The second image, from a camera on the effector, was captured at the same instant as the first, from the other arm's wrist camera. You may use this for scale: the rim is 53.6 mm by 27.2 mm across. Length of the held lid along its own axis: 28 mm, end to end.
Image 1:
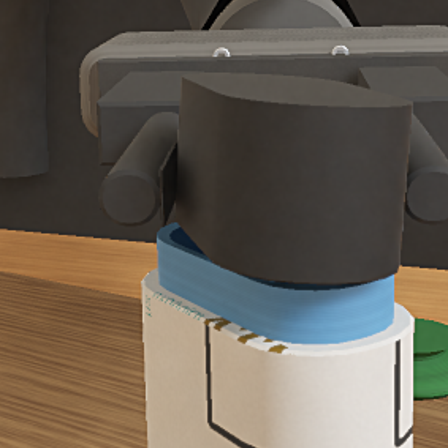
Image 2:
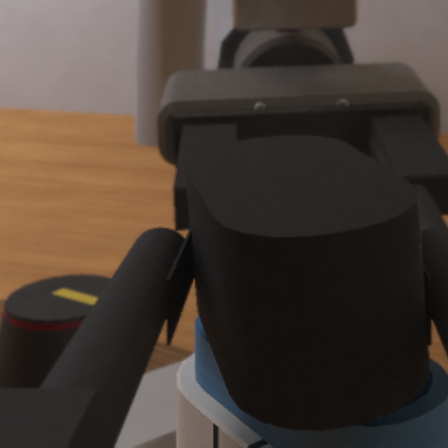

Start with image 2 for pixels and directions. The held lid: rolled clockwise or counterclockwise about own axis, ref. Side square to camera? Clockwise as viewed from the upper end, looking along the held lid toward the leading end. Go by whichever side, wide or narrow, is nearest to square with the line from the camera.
Counterclockwise
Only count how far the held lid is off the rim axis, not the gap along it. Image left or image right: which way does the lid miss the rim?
Image left
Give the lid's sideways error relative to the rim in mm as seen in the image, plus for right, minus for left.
-1.9 mm
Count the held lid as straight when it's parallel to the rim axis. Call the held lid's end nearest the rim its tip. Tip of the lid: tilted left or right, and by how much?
Right by 4°
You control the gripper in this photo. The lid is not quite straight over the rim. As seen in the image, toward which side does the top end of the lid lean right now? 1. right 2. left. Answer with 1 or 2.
2
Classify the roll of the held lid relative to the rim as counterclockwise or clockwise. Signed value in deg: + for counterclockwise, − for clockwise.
-20
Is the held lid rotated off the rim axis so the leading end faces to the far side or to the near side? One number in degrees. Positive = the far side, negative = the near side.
+3
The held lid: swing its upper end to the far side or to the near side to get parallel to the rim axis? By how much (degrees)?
3 deg to the far side
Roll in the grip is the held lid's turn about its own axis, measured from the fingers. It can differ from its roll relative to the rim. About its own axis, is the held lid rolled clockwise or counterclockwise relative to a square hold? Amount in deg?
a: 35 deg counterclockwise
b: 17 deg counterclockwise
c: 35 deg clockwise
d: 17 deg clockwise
b
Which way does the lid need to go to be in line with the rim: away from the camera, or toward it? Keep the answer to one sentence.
It needs to go toward the camera.
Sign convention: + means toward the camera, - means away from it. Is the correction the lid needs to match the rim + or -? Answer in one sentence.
The correction is +.
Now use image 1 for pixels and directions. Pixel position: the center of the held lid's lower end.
[278, 240]
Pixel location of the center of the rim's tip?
[268, 247]
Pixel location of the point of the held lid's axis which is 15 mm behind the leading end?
[283, 160]
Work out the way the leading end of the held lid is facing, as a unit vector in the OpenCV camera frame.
[-0.05, 0.99, 0.14]
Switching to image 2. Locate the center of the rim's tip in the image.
[312, 346]
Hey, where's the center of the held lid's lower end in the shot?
[301, 329]
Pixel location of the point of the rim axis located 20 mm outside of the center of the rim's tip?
[312, 233]
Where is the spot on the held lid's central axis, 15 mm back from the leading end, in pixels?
[295, 248]
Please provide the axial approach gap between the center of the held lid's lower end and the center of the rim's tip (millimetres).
2.1
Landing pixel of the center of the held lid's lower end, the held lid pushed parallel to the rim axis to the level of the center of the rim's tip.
[301, 341]
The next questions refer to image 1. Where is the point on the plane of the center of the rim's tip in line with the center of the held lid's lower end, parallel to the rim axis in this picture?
[278, 251]
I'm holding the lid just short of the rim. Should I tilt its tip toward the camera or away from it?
Away from the camera.
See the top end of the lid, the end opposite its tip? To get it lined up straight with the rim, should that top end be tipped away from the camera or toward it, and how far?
Toward the camera, 3 degrees.
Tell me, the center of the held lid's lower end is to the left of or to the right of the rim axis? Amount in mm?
1.8 mm right
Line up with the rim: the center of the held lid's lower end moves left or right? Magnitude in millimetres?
1.8 mm left
